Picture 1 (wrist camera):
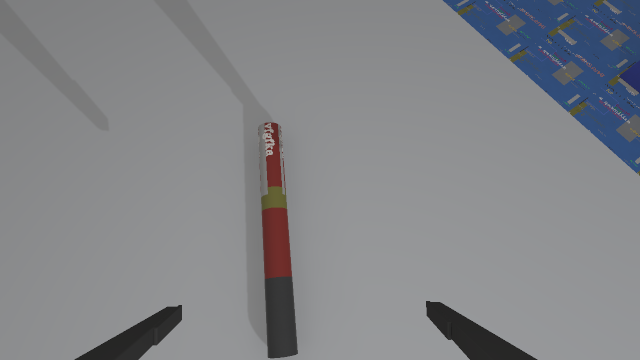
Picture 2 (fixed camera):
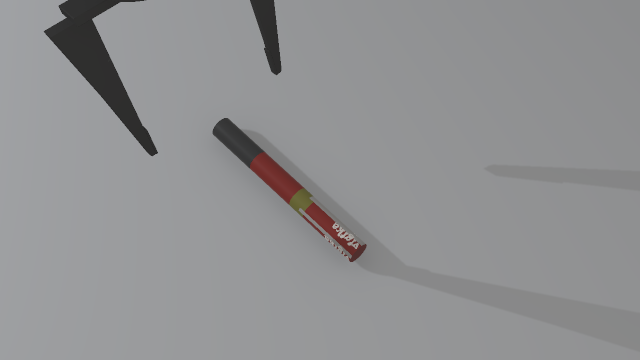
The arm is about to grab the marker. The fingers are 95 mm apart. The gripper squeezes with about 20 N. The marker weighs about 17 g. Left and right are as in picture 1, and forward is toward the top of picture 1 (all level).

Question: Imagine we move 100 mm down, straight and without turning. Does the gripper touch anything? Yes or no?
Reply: Yes

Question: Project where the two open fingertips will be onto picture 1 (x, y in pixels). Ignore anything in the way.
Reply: (238, 309) and (378, 307)

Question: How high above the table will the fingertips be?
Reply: -31 mm

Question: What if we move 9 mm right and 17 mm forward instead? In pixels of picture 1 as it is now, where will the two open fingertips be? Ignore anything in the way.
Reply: (210, 267) and (442, 264)

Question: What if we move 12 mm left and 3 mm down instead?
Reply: (155, 312) and (394, 308)

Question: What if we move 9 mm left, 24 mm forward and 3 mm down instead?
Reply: (172, 249) and (396, 247)
